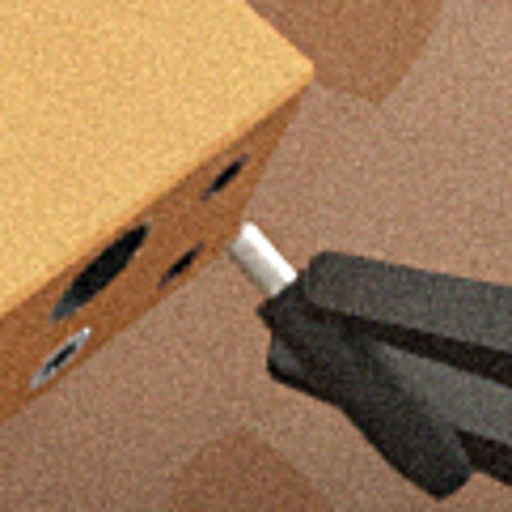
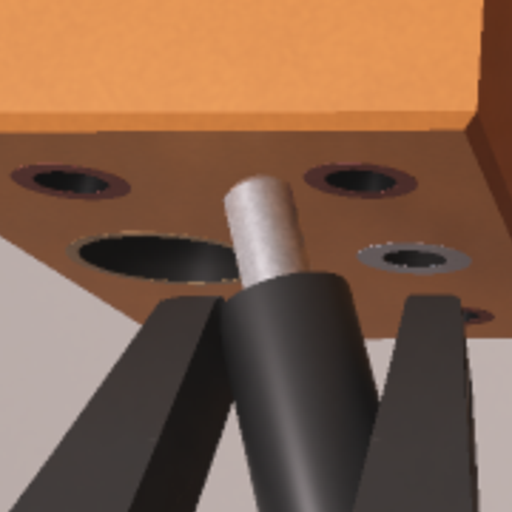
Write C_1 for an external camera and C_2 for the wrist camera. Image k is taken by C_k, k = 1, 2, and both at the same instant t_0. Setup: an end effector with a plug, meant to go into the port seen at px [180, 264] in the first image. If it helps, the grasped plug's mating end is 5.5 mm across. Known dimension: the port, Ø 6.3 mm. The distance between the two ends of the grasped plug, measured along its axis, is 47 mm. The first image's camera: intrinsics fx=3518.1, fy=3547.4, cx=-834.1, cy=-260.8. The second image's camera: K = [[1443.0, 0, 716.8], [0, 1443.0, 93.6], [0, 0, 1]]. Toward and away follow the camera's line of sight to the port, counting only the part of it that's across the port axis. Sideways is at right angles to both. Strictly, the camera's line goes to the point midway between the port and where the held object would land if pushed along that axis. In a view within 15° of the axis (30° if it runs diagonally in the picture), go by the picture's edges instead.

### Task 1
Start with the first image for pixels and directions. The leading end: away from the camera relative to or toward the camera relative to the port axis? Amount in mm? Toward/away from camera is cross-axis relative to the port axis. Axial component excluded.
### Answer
3 mm toward

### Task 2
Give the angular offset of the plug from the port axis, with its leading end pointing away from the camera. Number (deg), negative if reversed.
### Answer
-20

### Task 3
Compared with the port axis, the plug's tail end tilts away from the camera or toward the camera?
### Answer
Away

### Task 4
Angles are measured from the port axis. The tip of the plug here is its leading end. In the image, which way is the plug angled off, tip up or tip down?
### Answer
Tip up

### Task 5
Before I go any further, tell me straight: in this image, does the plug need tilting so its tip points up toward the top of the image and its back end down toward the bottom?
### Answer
No

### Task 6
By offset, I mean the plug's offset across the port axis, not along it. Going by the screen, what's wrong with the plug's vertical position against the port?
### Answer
It's high

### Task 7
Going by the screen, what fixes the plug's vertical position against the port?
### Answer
Bring it lower
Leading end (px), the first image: (231, 231)
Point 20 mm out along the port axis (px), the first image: (283, 364)
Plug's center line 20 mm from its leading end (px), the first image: (326, 338)
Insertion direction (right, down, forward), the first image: [-0.60, -0.64, 0.47]
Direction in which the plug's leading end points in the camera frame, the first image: [-0.65, -0.75, 0.13]
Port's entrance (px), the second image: (361, 180)
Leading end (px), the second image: (256, 187)
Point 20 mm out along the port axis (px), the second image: (340, 410)
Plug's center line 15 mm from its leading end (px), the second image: (295, 348)
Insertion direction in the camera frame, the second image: [-0.01, -0.93, 0.38]
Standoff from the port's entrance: 2 mm
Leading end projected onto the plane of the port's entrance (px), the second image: (259, 159)
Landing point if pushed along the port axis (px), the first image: (219, 219)
